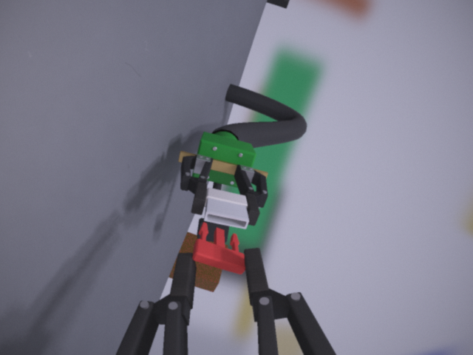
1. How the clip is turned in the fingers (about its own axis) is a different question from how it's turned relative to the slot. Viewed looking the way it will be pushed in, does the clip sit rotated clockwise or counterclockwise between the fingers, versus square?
clockwise

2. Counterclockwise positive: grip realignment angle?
+30.4°

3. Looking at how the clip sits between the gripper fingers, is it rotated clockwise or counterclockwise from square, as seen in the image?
Clockwise

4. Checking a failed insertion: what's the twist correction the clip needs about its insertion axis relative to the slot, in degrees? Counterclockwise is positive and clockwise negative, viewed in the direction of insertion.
10.9°

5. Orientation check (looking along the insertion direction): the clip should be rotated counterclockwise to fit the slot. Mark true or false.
True

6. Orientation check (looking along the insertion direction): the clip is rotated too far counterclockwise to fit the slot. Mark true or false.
False

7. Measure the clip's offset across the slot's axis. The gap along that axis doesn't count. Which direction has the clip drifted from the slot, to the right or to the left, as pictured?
It has drifted to the left.

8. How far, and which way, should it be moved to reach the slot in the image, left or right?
5.9 mm right
